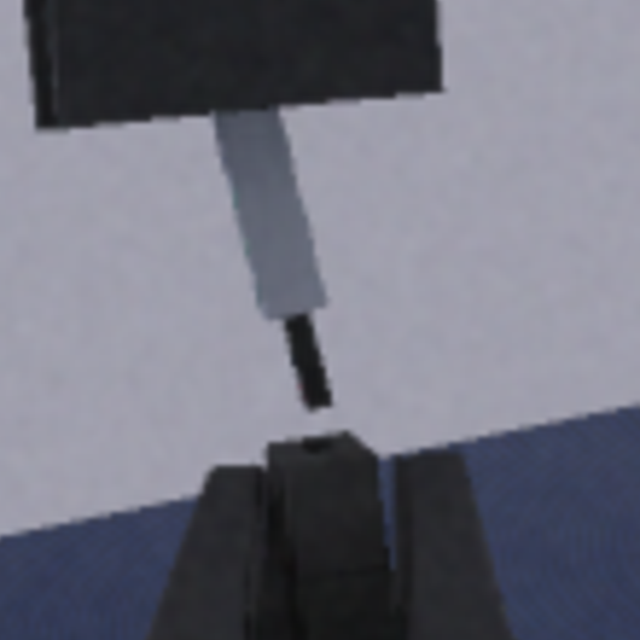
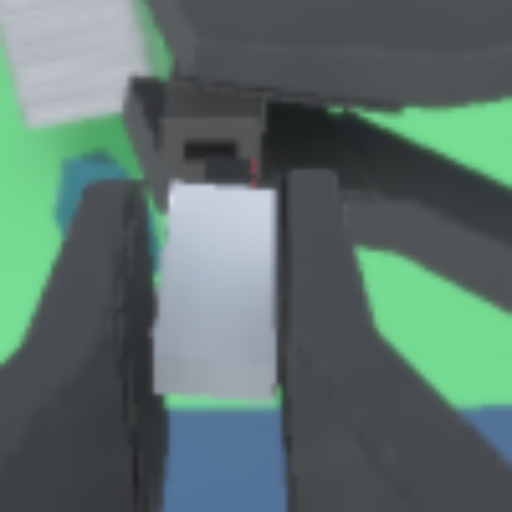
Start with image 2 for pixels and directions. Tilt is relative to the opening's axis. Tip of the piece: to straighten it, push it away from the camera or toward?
Away
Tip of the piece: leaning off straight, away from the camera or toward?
Toward
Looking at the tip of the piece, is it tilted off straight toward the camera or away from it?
Toward
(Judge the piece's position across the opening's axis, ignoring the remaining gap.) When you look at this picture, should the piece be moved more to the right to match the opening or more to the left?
left
